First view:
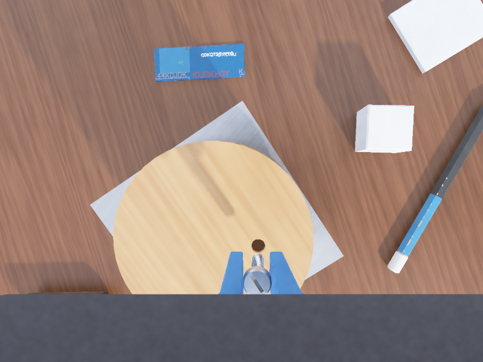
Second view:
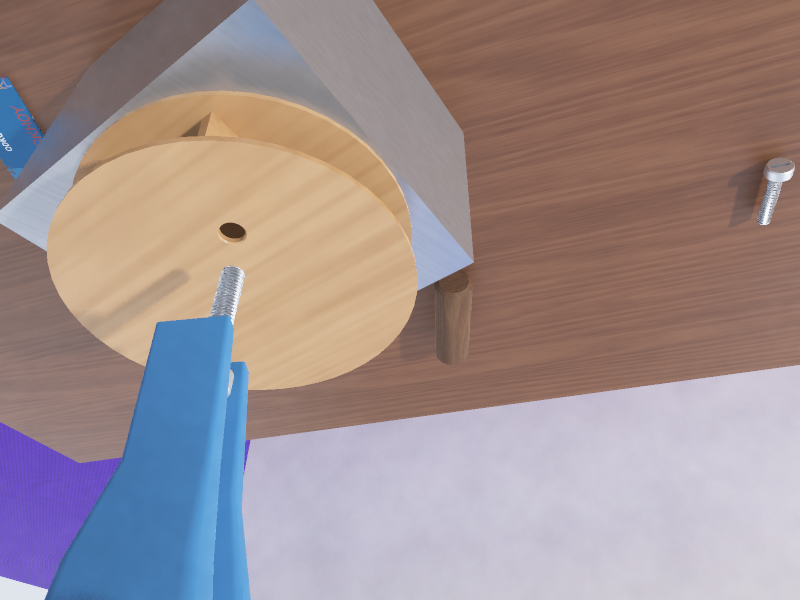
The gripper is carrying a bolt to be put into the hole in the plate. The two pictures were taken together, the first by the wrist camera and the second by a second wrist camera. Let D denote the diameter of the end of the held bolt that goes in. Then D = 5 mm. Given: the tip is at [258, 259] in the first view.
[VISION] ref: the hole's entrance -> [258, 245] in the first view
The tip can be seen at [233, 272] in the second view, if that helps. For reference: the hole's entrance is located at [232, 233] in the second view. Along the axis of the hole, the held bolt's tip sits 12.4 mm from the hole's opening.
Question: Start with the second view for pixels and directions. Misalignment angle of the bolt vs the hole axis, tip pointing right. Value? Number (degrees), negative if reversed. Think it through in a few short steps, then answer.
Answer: Tip at [233, 272]
10 mm back along its center line: [224, 308]
If it were straight, that would be at [227, 307]
The difference has a component of 3.0 px left
At about 5.1 px/mm, that's 3.0 / 5.1 = 0.6 mm
Its tail end leans asin(0.6 / 10) = 3° that way, so its tip points right
Answer: 3
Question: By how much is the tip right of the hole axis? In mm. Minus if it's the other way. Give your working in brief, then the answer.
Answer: Tip at [233, 272], hole at [232, 233]
Gap along the axis ≈ 12.4 mm
Pushed straight in, it lands at [240, 234]
Its miss has a component of 8.0 px right
Scale that way ≈ 4.55 px/mm
Offset = 8.0 / 4.55 = 1.8 mm
Answer: 1.8
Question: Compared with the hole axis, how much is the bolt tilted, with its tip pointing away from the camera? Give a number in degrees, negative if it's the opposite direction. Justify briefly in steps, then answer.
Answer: If it were straight, the bolt would be seen about 46° from end-on
It's seen about 50° from end-on
Its tail end leans 50 - 46 = 4° away from the camera, so its tip points towards the camera
Answer: -4
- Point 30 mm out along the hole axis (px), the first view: [260, 271]
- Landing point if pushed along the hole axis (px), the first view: [257, 249]
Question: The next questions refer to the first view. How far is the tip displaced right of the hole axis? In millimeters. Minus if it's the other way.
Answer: -0.4
